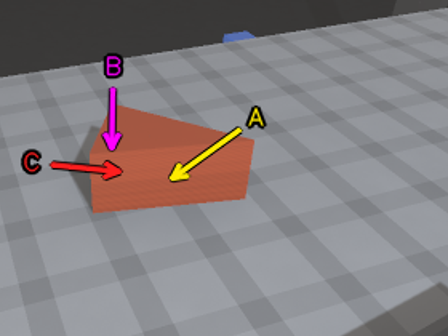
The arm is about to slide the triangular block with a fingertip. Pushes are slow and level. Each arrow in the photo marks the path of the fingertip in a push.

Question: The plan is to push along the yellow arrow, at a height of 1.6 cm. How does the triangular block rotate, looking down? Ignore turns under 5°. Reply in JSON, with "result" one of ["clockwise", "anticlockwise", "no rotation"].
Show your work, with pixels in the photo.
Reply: The push goes from (239, 130) to (172, 178).
In the photo, it goes mostly left.
The center of mass is at (150, 161). Projected to the push's height, it's at (149, 167).
The push's line passes below the center of mass.
Pushing left, below the center of mass, turns it clockwise.
Answer: {"result": "clockwise"}
